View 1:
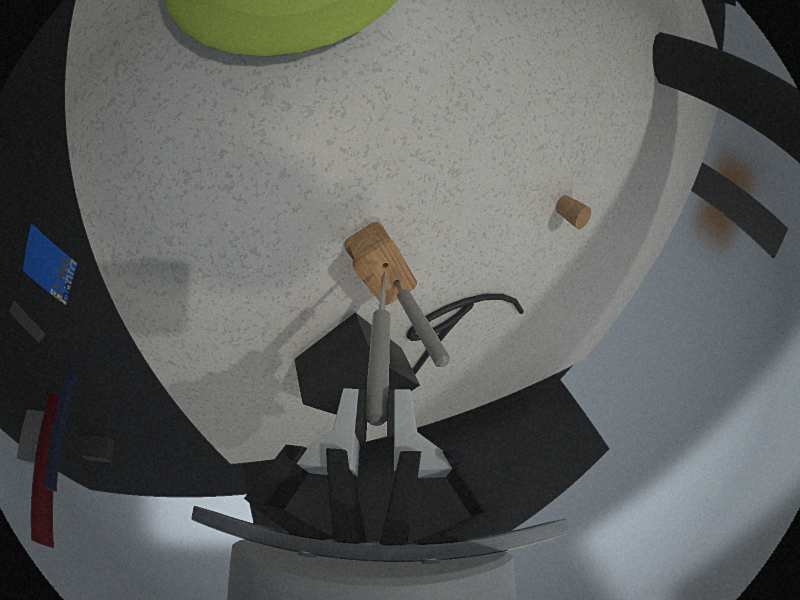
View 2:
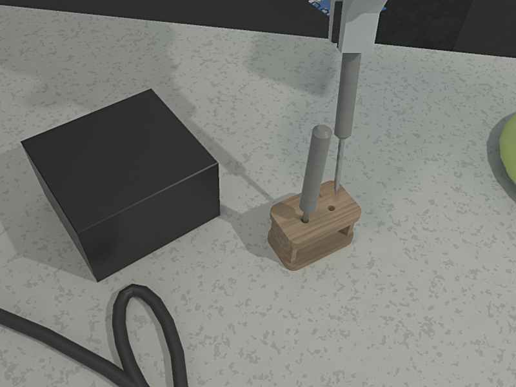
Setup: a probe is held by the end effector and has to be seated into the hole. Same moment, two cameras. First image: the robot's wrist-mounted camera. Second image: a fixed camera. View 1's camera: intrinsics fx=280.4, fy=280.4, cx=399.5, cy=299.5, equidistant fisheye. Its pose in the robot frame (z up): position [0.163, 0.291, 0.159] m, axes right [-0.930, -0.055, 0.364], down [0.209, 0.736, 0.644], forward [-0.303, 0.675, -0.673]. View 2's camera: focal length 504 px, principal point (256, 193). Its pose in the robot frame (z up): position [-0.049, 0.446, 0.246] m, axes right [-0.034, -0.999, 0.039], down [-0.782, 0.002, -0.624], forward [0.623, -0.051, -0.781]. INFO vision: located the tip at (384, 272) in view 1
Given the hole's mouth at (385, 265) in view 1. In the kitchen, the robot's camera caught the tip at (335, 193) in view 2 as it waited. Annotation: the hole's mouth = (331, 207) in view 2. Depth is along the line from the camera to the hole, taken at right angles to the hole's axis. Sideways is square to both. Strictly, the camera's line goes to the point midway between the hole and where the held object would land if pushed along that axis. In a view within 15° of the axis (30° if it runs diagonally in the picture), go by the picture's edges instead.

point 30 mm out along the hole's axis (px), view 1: (403, 297)
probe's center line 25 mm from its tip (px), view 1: (382, 301)
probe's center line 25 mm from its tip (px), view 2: (340, 151)
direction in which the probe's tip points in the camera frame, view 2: [-0.02, 0.86, 0.50]
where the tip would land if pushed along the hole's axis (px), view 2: (333, 202)
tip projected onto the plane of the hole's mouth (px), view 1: (380, 264)
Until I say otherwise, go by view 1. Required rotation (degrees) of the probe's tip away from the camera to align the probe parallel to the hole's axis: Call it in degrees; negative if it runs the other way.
-9
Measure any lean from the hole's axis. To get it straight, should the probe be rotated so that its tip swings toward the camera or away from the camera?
Toward the camera
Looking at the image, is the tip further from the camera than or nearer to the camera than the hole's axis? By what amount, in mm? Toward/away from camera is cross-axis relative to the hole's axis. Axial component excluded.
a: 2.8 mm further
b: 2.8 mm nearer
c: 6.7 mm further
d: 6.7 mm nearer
b
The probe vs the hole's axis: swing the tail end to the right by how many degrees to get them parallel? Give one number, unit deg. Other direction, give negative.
19
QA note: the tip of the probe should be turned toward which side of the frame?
Left
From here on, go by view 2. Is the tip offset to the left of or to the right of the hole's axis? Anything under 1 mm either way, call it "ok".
ok
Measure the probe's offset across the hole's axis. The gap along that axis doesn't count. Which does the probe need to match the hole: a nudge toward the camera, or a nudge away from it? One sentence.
It needs a nudge toward the camera.
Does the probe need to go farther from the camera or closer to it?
Closer to the camera, by 3.7 mm.
